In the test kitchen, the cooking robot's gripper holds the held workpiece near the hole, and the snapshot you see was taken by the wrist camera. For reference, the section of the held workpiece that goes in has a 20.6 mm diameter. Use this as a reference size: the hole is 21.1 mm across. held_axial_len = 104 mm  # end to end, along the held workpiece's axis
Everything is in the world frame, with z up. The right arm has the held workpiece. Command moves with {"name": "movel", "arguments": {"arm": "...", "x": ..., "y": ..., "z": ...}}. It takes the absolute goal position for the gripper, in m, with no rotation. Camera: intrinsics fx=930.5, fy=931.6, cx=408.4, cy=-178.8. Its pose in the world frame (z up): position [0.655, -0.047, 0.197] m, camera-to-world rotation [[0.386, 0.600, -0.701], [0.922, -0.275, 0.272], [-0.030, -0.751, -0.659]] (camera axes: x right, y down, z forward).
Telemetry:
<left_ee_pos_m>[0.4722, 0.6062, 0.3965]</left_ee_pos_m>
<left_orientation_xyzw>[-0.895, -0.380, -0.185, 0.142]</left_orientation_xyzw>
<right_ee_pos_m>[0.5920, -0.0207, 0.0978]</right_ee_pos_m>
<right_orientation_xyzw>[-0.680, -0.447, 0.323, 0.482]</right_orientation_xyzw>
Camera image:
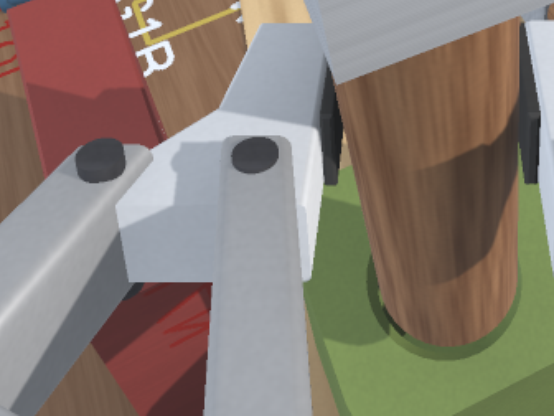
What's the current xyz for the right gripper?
[0.5920, -0.0207, 0.0978]
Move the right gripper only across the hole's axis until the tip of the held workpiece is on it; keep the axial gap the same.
{"name": "movel", "arguments": {"arm": "right", "x": 0.5889, "y": -0.0200, "z": 0.0978}}
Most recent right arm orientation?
[-0.680, -0.447, 0.323, 0.482]
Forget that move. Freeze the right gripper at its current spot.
{"name": "movel", "arguments": {"arm": "right", "x": 0.5920, "y": -0.0207, "z": 0.0978}}
